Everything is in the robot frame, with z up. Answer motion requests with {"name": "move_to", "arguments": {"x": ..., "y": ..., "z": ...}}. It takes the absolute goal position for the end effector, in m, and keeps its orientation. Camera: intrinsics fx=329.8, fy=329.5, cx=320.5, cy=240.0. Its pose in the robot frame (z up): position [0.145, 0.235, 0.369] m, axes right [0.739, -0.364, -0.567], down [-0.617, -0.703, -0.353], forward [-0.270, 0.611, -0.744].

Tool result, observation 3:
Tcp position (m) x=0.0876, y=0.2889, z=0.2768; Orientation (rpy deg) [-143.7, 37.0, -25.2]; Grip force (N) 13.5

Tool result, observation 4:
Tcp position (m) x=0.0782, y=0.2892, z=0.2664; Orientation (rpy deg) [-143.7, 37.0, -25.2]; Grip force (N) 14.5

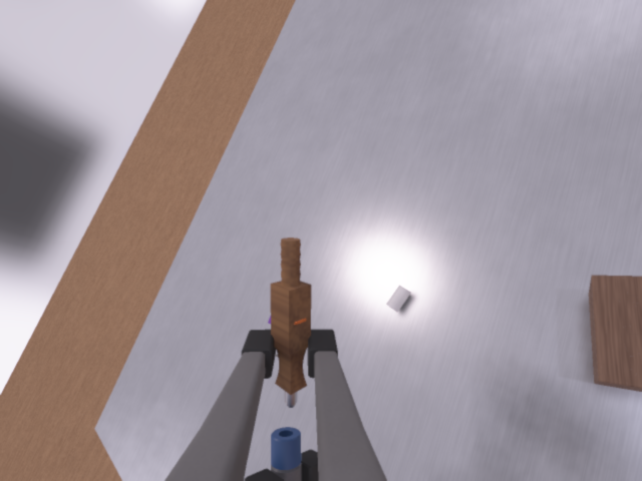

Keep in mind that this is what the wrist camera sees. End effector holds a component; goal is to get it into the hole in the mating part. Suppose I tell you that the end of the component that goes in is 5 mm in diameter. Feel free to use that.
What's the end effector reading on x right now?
0.0782
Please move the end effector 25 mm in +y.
{"name": "move_to", "arguments": {"x": 0.0782, "y": 0.3142, "z": 0.2664}}
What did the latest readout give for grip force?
14.5 N
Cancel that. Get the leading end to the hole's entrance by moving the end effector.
{"name": "move_to", "arguments": {"x": 0.0725, "y": 0.2816, "z": 0.2667}}
